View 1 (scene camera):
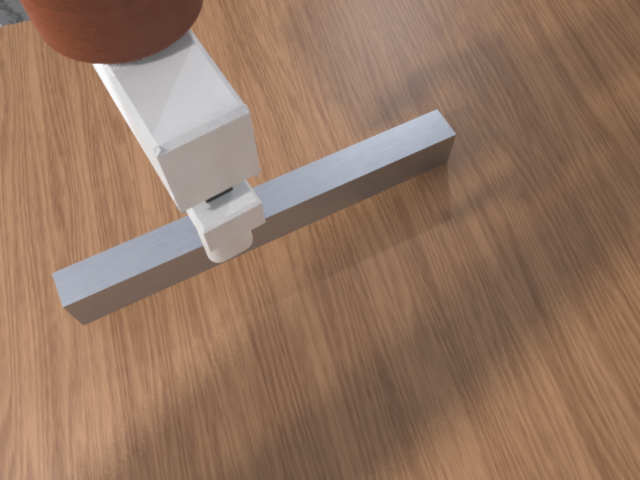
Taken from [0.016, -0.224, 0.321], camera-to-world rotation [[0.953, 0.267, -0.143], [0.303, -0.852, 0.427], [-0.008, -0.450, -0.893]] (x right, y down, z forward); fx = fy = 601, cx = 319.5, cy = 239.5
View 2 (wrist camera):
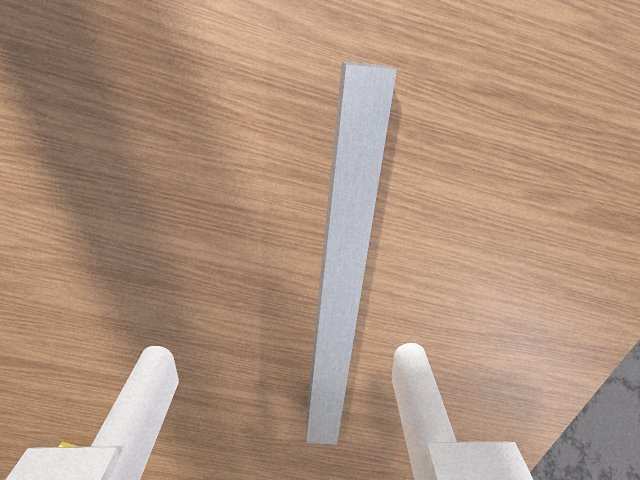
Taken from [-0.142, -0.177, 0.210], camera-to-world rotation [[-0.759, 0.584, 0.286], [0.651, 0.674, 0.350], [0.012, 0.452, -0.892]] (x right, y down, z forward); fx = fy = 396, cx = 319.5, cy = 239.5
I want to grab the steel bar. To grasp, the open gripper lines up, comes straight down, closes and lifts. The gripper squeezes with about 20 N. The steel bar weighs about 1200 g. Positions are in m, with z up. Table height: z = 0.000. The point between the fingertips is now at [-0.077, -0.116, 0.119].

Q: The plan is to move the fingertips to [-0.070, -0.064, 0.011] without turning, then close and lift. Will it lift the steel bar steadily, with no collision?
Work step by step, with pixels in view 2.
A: Open fingertips: [292, 288] and [402, 287]
Their height above the table: 0.011 m
Way in: clear.
The fingers overlap it by 0.018 m from their tips.
Width at the pads: 0.022 m
Once gripped, the pads press on it head-on.
Weight: about 1200 g
Center of mass: [339, 286], 0.003 m horizontally from the middle of where it's gripped
The pads can hold that.
Answer: Yes.

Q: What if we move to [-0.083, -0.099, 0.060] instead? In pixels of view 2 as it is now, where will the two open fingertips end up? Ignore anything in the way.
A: [256, 285] and [402, 283]

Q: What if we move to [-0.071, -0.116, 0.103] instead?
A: [179, 340] and [369, 338]

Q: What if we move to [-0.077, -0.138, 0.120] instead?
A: [116, 325] and [348, 323]

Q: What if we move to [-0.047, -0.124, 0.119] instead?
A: [95, 398] and [301, 396]

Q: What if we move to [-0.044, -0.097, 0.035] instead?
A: [212, 301] and [335, 300]

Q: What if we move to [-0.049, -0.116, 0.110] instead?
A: [132, 387] and [323, 385]

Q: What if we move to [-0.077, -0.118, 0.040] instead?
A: [224, 244] and [361, 243]

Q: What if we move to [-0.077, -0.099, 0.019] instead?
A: [257, 248] and [378, 247]
